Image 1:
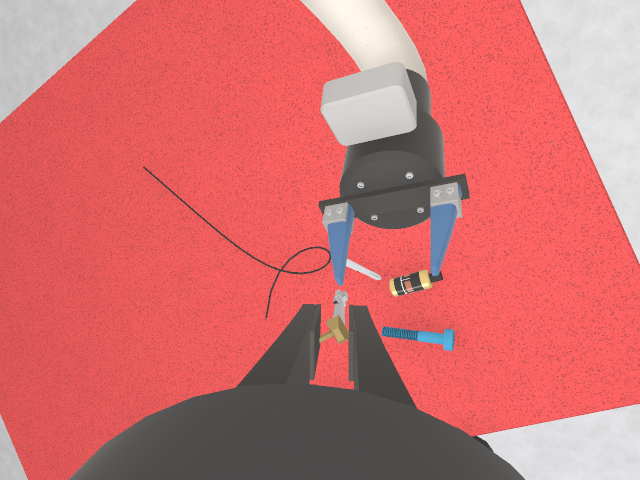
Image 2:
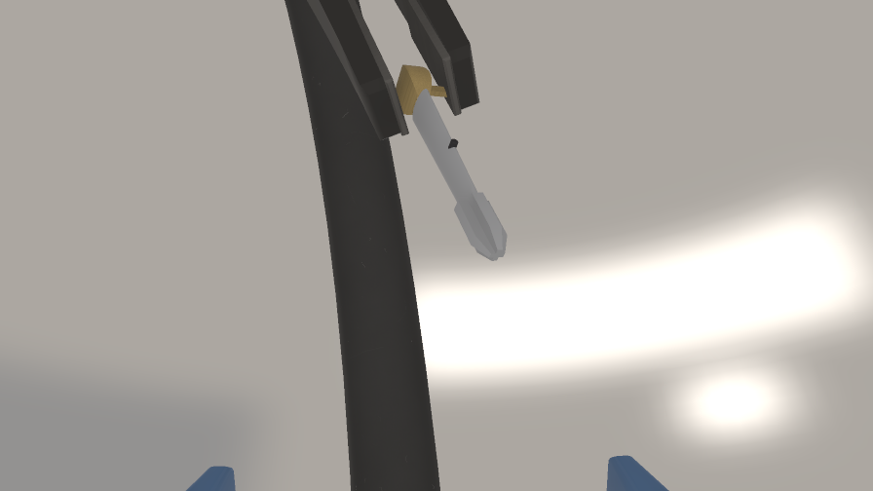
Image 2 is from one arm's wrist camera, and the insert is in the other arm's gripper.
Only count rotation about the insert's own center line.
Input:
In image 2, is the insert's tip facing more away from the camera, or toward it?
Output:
Toward
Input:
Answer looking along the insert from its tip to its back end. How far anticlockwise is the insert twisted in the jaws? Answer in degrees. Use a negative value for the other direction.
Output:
-30
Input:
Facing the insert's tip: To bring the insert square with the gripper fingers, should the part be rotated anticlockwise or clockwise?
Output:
Anticlockwise
